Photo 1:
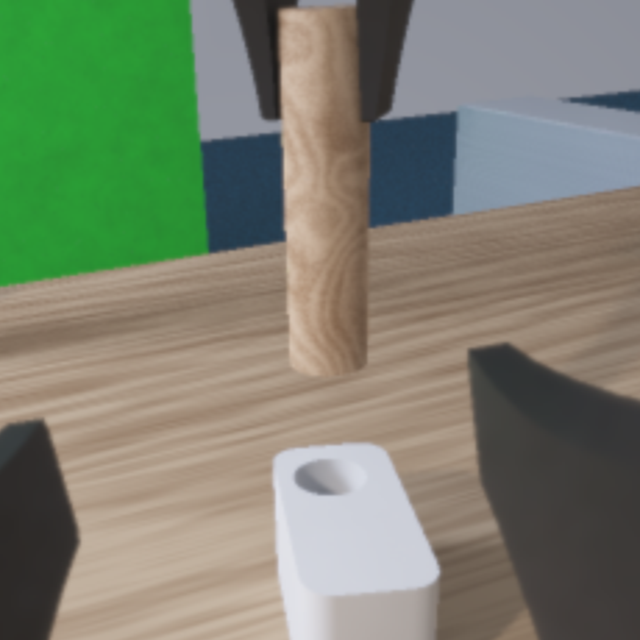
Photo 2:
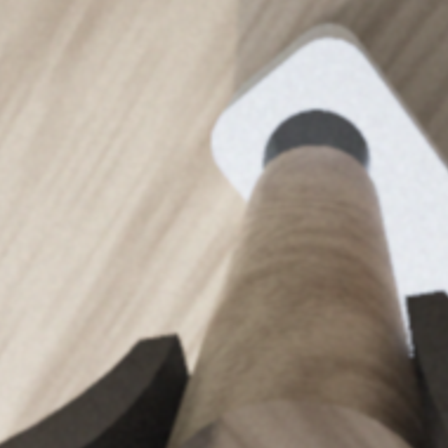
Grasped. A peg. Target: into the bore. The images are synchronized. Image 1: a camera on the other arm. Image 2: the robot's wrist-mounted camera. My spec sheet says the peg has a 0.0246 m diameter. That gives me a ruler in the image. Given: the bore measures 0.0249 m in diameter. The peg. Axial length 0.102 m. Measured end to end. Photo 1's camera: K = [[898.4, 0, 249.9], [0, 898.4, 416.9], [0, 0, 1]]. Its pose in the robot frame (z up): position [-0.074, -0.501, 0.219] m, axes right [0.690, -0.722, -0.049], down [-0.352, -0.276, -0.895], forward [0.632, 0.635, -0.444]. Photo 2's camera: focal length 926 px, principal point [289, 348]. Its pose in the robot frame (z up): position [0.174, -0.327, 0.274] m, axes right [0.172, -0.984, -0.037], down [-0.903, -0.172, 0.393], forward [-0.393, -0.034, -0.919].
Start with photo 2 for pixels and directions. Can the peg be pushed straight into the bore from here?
Yes. It's lined up and straight, so slide it straight in.
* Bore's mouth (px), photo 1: [329, 476]
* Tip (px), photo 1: [328, 360]
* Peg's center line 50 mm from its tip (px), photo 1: [326, 203]
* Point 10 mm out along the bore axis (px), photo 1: [329, 450]
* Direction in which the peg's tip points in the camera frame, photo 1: [0.05, 0.89, 0.44]
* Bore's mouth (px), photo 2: [316, 164]
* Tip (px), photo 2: [314, 212]
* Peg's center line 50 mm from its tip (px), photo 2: [308, 308]
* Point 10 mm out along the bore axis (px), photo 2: [316, 174]
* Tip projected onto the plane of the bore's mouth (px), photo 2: [316, 164]
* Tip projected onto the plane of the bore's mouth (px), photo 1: [330, 476]
